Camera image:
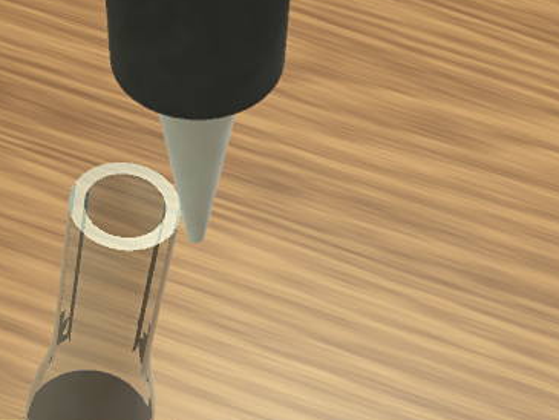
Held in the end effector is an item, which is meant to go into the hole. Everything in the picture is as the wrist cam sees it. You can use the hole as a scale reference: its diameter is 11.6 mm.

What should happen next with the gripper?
Swing the item's rear end 8 deg right and 3 deg away from the camera, pivoting on its bottom. Shift the item 10.2 mm left and 9.6 mm away from the camera. Then push it straight in.
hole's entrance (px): (125, 205)
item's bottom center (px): (196, 236)
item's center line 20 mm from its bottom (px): (196, 135)
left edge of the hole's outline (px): (84, 196)
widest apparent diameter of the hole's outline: 82 px
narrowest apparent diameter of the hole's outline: 63 px
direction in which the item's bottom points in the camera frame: [-0.03, 0.64, 0.77]
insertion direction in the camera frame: [-0.17, 0.66, 0.73]
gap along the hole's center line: 8.1 mm
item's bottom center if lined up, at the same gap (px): (131, 167)
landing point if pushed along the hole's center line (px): (187, 272)
